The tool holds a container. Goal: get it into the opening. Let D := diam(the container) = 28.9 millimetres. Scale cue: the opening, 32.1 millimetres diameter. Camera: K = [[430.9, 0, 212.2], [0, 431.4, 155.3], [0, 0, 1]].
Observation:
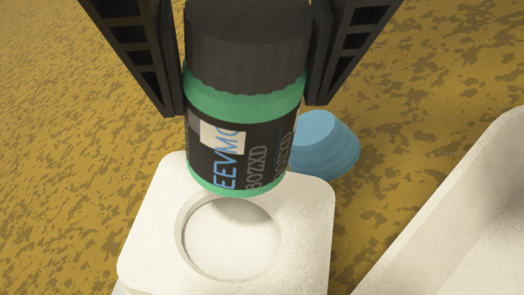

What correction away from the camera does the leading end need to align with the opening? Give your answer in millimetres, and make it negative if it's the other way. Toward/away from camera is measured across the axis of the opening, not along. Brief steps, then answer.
Leading end at (236, 162), opening at (231, 228)
Gap along the axis ≈ 22.3 mm
Pushed straight in, it lands at (233, 205)
Its miss has a component of 23.1 px farther from the camera
Scale that way ≈ 2.66 px/mm
Offset = 23.1 / 2.66 = 8.7 mm
Answer: -8.7
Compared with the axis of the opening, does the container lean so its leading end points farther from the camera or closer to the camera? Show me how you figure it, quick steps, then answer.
If it were straight, the container would be seen about 39° from end-on
It's seen about 43° from end-on
Its back end leans 43 - 39 = 4° farther from the camera, so its leading end points closer to the camera
Answer: closer
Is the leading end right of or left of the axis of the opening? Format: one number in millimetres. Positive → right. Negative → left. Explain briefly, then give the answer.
Leading end at (236, 162), opening at (231, 228)
Gap along the axis ≈ 22.3 mm
Pushed straight in, it lands at (233, 205)
Its miss has a component of 0.5 px right
Scale that way ≈ 3.11 px/mm
Offset = 0.5 / 3.11 = 0.2 mm
Answer: 0.2
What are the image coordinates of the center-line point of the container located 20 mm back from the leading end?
(240, 109)
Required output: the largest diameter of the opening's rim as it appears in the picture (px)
102
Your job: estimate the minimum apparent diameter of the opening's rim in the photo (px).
89
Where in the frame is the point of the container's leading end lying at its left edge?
(193, 159)
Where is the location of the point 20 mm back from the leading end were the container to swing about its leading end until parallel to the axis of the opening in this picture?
(240, 112)
